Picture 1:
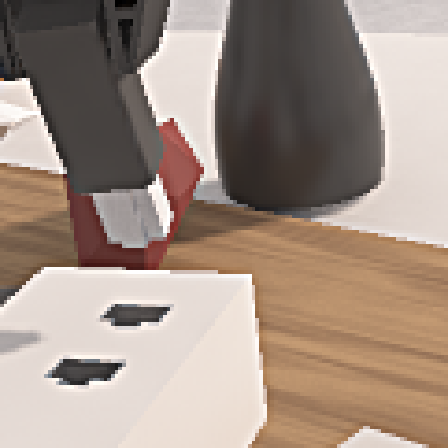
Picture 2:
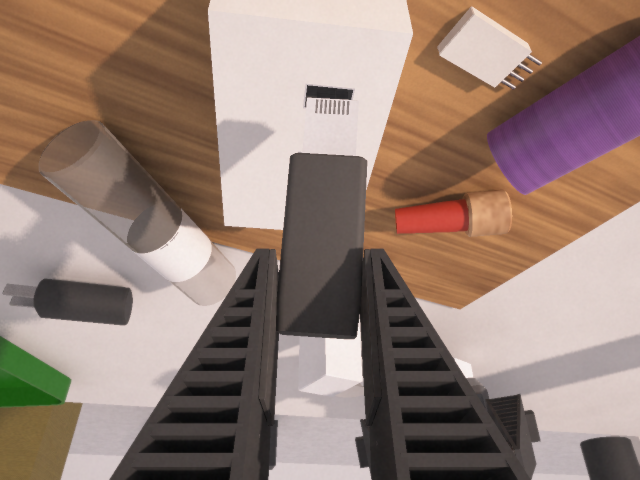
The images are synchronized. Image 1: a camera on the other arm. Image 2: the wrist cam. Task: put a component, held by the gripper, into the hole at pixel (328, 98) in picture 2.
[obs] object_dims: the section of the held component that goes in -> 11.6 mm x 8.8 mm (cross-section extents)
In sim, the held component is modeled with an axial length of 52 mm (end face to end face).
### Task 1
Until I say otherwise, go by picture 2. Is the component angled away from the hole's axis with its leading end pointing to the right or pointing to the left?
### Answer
right

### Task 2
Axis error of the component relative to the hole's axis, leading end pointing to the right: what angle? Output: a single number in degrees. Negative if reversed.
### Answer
5

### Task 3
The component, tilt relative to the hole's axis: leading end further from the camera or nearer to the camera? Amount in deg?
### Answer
nearer, 20°

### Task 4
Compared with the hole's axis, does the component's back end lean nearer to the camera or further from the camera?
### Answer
further

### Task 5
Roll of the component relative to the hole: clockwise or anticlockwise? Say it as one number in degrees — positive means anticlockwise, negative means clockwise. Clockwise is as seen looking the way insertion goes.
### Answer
7

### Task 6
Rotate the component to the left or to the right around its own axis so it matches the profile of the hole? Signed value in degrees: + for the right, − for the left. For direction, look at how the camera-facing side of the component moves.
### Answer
7

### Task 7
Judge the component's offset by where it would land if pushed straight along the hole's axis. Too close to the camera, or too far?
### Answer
Too close.

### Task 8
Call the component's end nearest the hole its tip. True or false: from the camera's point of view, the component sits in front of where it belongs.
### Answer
True
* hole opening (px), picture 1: (135,313)
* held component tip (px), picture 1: (141,229)
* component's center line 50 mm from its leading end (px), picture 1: (62,18)
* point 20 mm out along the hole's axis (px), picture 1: (121,217)
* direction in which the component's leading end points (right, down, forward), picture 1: [0.23, 0.71, 0.67]
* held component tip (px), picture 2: (332,106)
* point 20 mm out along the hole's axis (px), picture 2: (329,152)
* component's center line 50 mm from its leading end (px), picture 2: (317,325)
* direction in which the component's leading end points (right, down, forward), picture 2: [0.07, -0.96, 0.26]
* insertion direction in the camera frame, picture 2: [0.00, -0.81, 0.58]
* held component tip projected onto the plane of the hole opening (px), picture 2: (331,69)
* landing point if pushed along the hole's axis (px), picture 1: (150,294)

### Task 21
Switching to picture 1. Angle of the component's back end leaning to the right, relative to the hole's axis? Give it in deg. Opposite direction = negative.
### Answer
-10
